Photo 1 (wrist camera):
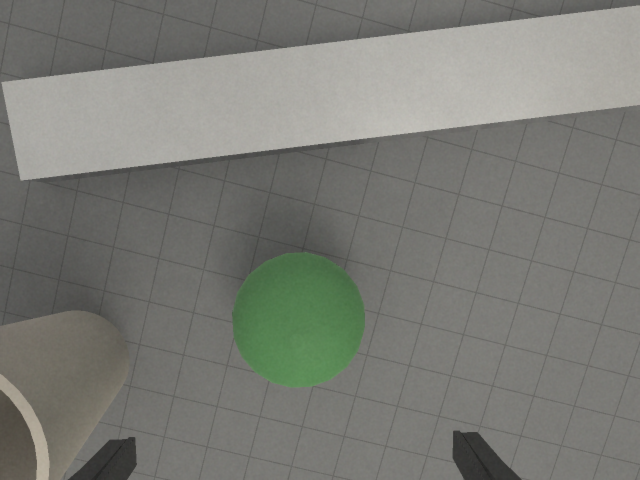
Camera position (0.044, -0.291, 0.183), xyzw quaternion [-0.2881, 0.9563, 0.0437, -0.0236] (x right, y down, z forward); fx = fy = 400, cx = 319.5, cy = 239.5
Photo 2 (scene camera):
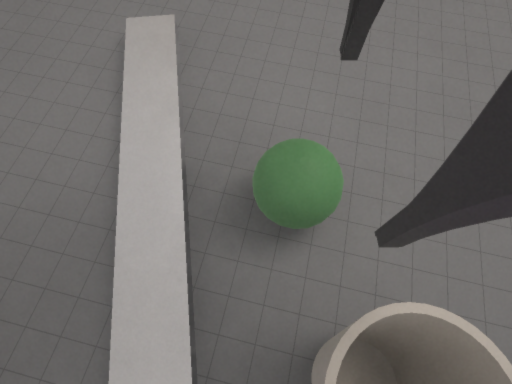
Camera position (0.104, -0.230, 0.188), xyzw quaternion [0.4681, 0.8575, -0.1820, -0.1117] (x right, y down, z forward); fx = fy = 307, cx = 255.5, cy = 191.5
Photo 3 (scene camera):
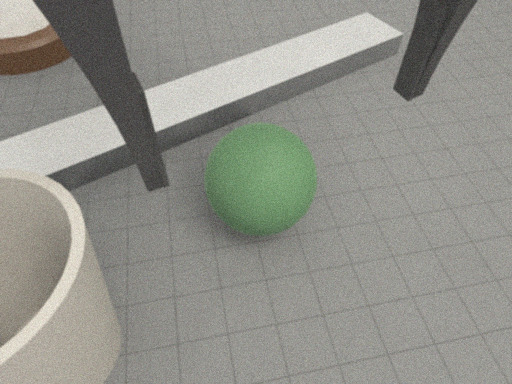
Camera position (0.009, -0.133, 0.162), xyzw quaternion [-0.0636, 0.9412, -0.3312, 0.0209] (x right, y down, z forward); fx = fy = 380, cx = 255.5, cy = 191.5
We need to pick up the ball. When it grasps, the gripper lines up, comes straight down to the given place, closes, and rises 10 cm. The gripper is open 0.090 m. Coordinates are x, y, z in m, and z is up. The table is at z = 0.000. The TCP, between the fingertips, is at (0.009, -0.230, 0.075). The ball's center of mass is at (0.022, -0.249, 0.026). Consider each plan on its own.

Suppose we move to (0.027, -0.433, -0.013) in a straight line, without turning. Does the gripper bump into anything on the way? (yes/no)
yes

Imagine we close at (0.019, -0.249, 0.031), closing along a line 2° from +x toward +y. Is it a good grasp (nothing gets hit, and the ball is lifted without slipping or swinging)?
Yes

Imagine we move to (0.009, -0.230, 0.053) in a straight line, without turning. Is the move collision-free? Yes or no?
Yes

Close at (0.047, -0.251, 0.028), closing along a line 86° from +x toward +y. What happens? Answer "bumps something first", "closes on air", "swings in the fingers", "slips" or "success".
slips

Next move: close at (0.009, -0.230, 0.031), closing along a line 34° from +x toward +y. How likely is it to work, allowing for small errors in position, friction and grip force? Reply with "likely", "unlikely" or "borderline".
unlikely

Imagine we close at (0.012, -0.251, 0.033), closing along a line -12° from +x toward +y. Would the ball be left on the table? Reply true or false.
false

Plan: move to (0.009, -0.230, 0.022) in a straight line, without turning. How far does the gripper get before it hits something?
All the way

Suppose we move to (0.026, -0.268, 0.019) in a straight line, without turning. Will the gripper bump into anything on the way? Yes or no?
No
